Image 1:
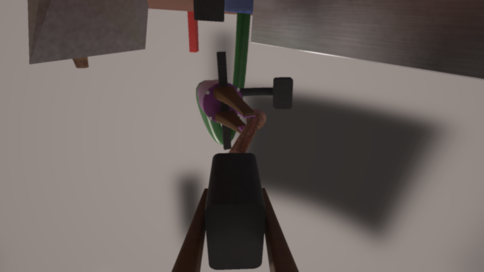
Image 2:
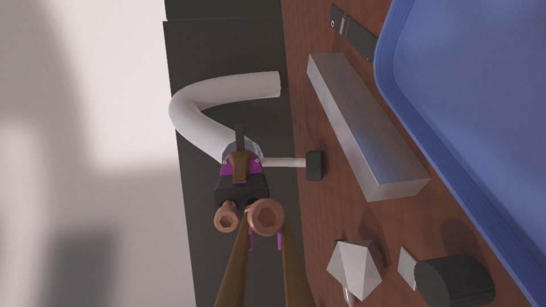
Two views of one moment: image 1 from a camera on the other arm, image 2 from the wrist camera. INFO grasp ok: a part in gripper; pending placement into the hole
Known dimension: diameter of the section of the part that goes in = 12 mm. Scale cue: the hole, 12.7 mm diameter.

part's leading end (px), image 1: (235, 156)
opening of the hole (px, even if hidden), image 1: (231, 168)
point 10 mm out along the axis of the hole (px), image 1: (231, 160)
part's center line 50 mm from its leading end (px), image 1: (252, 125)
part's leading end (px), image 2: (251, 212)
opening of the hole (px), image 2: (254, 205)
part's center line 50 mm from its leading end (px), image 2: (261, 215)
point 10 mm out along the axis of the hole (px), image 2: (255, 210)
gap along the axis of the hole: 20.8 mm
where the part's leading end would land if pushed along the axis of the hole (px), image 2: (251, 202)
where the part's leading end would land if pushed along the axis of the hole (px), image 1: (235, 172)
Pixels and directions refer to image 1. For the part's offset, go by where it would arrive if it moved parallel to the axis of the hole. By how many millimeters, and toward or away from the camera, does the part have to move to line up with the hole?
2.9 mm toward the camera.
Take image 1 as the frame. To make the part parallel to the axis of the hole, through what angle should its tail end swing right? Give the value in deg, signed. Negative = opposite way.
-20
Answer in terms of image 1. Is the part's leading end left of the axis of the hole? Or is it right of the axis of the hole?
right
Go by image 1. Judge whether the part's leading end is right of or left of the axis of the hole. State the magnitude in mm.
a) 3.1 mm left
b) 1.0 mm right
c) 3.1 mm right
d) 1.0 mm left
c
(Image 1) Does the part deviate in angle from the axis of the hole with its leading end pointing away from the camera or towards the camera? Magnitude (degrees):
away, 7 degrees
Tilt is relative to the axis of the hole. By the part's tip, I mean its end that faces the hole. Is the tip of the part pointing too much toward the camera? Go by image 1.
No
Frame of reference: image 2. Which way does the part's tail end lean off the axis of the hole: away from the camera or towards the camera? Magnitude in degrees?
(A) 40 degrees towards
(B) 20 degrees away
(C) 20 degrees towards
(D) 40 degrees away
C
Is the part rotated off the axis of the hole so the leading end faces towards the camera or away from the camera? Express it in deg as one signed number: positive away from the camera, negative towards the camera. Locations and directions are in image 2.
+20
